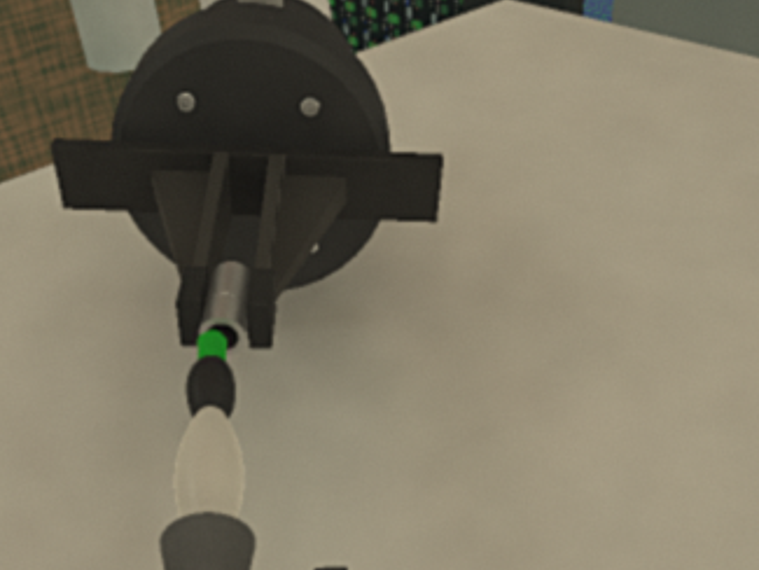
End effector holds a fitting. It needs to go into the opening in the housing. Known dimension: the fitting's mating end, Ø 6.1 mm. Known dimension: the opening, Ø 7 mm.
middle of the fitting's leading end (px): (212, 341)
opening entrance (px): (222, 336)
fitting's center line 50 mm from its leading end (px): (208, 510)
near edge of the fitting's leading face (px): (214, 330)
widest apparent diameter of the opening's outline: 32 px
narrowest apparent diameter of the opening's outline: 25 px
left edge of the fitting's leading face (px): (197, 339)
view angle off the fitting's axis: 36.3°
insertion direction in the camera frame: [-0.02, -0.68, 0.73]
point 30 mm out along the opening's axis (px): (206, 423)
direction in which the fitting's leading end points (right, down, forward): [-0.12, -0.70, 0.71]
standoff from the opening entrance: 6 mm
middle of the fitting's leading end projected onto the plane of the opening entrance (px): (215, 325)
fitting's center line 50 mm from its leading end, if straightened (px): (179, 507)
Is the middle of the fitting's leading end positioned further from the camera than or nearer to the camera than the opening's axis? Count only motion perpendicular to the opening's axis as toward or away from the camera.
nearer
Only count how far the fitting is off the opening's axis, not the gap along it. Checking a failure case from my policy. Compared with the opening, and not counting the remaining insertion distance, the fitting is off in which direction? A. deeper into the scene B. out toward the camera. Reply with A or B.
B
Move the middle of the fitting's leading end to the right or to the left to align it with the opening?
right
